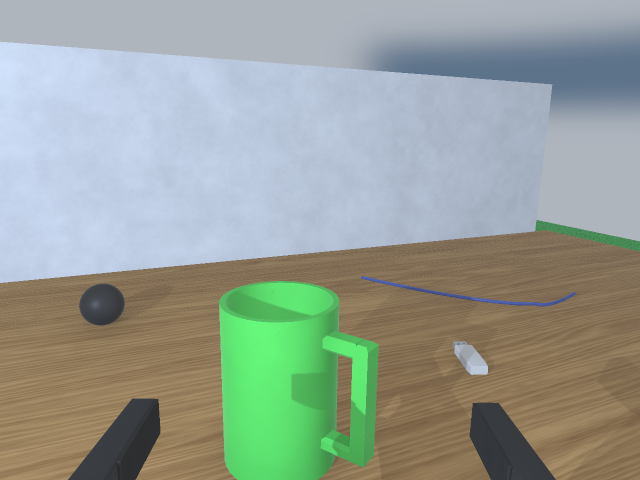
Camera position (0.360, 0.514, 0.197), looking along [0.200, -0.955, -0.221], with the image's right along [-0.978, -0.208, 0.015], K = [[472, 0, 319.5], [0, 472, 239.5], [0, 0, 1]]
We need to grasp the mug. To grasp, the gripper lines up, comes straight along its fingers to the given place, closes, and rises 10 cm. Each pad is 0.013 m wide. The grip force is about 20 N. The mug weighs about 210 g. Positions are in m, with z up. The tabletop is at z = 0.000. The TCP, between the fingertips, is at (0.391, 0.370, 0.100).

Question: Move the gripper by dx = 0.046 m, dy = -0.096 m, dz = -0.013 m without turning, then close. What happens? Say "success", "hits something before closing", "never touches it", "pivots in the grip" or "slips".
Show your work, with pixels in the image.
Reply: Open fingertips: (178, 329) and (369, 331)
Their height above the table: 0.087 m
Way in: a finger hits the mug at (373, 360).
Answer: hits something before closing

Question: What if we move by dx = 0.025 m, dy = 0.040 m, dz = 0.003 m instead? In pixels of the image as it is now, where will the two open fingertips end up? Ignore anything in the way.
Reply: (1, 473) and (392, 478)

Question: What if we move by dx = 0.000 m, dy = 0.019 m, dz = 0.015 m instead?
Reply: (124, 407) and (482, 412)
